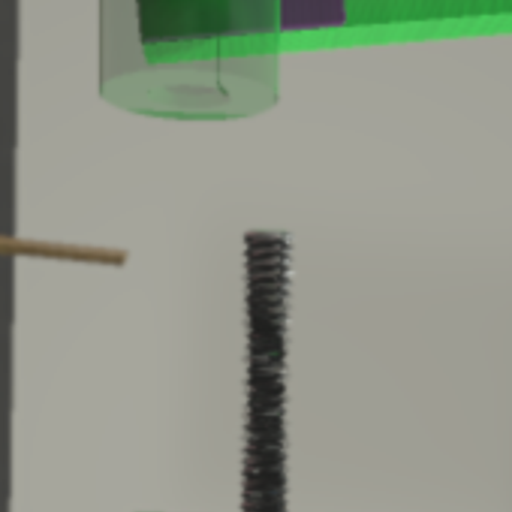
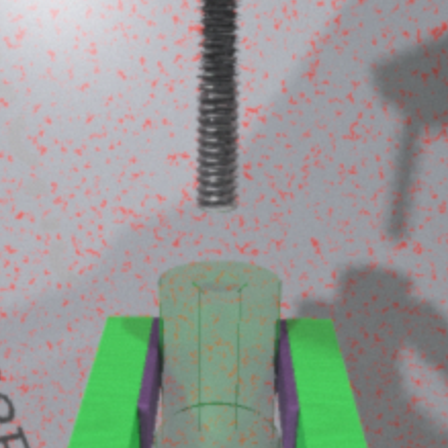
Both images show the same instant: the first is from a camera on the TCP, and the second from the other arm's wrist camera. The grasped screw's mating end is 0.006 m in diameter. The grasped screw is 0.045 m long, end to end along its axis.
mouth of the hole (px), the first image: [189, 97]
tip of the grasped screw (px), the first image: [268, 233]
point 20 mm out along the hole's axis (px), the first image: [187, 282]
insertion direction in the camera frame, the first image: [0.02, -0.99, -0.11]
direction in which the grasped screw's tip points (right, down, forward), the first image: [0.02, -0.99, -0.11]
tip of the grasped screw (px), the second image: [217, 207]
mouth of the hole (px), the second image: [220, 280]
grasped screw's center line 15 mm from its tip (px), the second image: [218, 93]
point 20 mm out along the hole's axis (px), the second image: [221, 153]
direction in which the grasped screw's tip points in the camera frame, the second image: [-0.01, 0.92, 0.39]
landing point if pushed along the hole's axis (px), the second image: [215, 302]
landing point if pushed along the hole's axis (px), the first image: [270, 101]

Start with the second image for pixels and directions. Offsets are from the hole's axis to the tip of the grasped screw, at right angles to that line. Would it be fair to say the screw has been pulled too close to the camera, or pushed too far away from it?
pulled
